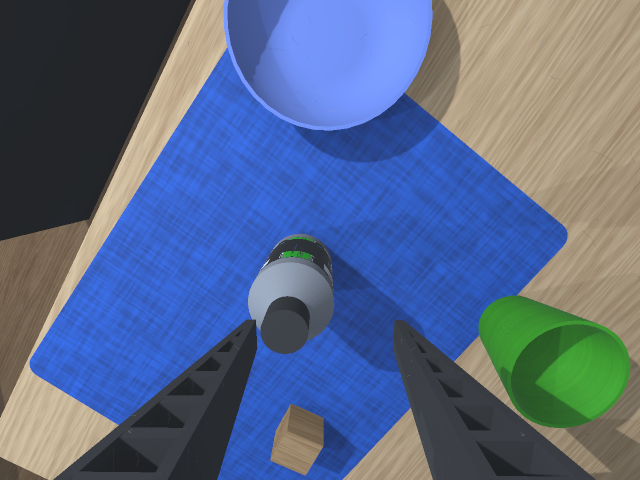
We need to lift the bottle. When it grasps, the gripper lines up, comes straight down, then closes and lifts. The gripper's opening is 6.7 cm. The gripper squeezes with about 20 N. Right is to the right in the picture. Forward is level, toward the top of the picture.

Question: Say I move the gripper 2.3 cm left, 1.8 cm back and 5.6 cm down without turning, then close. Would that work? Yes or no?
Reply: Yes
